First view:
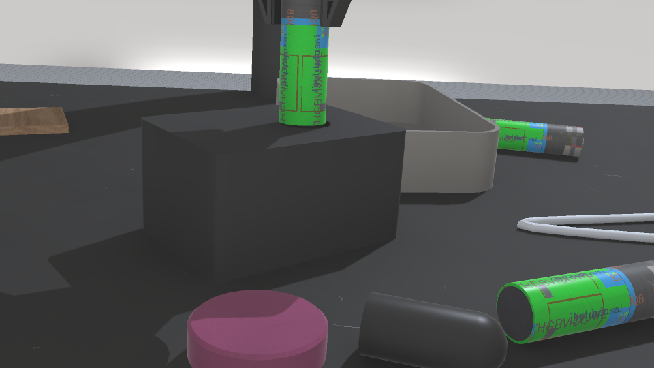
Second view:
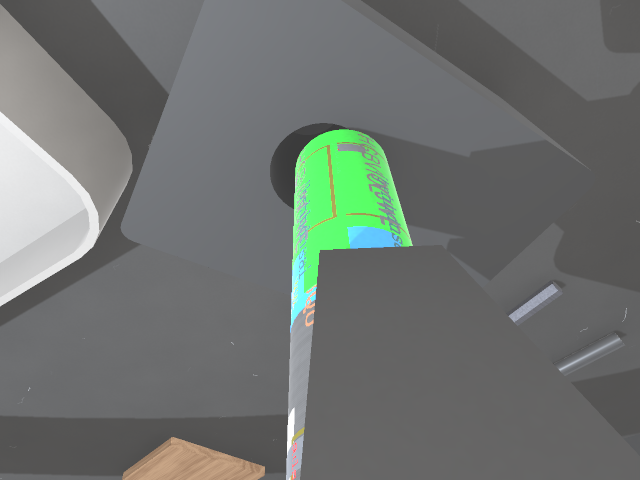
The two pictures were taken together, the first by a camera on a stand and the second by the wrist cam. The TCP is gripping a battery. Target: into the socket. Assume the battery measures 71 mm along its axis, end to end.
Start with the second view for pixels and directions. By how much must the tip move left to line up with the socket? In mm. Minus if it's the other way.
4.5
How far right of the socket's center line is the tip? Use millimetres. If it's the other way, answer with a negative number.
4.5
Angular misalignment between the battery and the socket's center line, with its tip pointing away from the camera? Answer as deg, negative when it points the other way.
-1.7
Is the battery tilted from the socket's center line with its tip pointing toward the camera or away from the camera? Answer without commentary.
Toward
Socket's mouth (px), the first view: (304, 122)
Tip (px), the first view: (302, 122)
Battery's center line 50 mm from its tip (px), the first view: (305, 7)
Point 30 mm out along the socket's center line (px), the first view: (308, 55)
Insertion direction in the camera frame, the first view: [-0.06, 0.95, 0.30]
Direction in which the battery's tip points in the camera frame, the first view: [-0.04, 0.97, 0.23]
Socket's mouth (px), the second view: (321, 172)
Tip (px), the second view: (341, 171)
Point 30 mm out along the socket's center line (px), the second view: (337, 256)
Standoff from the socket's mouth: 0.8 mm
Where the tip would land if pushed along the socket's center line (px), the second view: (340, 169)
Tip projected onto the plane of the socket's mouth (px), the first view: (301, 124)
